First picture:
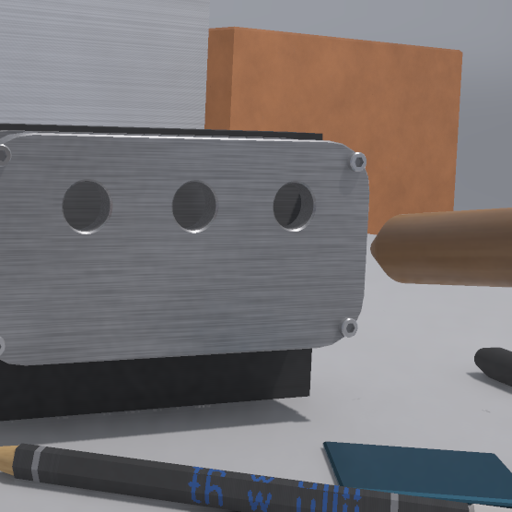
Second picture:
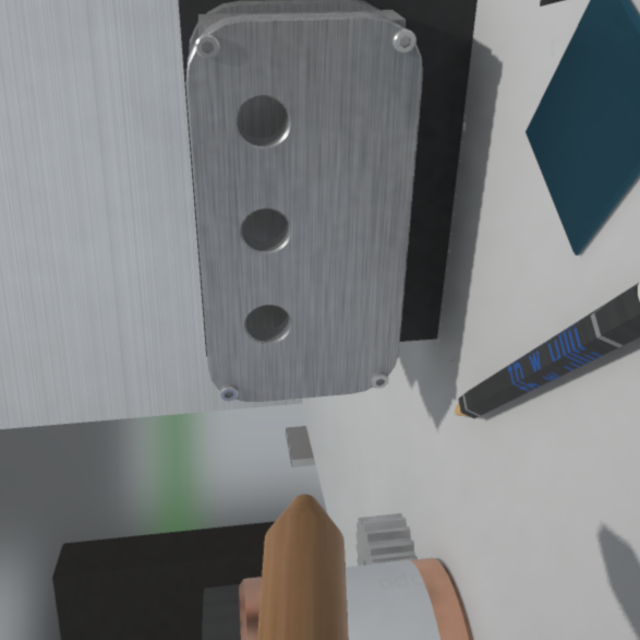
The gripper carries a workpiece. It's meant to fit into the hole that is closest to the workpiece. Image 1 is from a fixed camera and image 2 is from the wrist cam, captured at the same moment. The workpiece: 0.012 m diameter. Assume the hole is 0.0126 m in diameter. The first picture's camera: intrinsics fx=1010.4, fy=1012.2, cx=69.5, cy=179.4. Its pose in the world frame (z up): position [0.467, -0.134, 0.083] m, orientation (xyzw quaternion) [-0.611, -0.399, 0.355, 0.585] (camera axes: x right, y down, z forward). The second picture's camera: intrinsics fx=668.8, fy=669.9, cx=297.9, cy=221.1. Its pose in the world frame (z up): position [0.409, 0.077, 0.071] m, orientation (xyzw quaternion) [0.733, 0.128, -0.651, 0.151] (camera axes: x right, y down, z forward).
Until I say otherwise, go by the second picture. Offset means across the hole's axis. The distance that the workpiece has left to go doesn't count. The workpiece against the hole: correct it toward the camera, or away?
toward the camera
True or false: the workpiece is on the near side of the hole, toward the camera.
False
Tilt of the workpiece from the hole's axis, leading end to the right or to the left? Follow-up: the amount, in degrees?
8 deg right
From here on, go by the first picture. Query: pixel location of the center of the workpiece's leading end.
[379, 249]
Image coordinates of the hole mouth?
[195, 206]
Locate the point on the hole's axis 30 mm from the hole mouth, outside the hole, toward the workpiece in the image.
[257, 219]
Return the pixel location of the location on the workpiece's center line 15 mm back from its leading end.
[436, 248]
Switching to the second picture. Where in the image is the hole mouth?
[265, 231]
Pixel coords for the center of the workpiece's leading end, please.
[305, 502]
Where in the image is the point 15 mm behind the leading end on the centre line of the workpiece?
[303, 592]
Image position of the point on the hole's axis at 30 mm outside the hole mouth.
[276, 294]
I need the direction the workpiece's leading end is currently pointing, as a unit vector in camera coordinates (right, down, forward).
[0.02, -0.47, 0.88]
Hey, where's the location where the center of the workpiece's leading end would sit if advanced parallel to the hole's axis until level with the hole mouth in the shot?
[265, 250]
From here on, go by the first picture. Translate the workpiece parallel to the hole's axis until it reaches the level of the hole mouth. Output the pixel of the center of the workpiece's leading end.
[174, 205]
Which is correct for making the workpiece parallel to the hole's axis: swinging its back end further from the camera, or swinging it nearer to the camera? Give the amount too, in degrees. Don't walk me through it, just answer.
2 deg further
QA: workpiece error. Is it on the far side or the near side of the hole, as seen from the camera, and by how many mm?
Near side, 5.8 mm
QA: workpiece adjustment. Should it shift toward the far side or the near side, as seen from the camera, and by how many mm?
Far side, 5.8 mm
